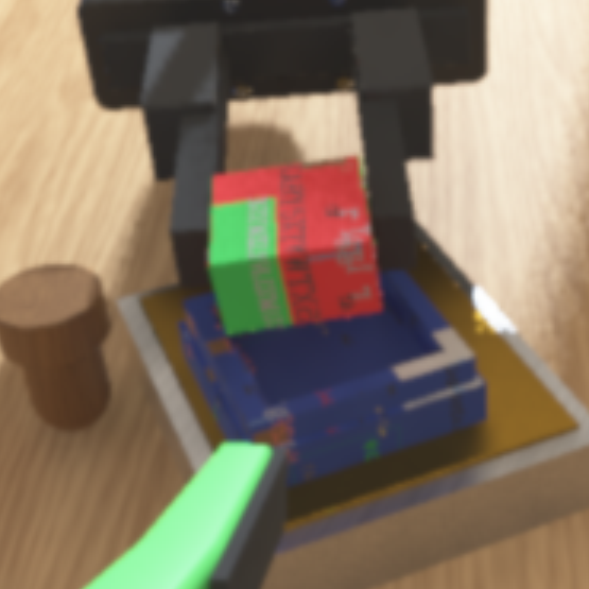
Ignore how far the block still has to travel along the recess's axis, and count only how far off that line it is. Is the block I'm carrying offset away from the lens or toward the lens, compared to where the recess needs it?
It's offset away from the lens.

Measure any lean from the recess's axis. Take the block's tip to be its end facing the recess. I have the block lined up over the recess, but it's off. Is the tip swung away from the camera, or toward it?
Away from the camera.

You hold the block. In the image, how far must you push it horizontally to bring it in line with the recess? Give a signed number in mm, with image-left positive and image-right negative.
-3.8 mm

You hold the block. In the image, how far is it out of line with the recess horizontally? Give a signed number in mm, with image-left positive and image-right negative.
+3.8 mm

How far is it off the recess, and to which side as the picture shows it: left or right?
3.8 mm to the left

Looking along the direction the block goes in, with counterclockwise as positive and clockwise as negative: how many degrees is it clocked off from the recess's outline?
-19°

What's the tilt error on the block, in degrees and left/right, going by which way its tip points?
4° right

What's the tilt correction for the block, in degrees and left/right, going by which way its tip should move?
4° left

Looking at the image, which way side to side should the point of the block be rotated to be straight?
Left
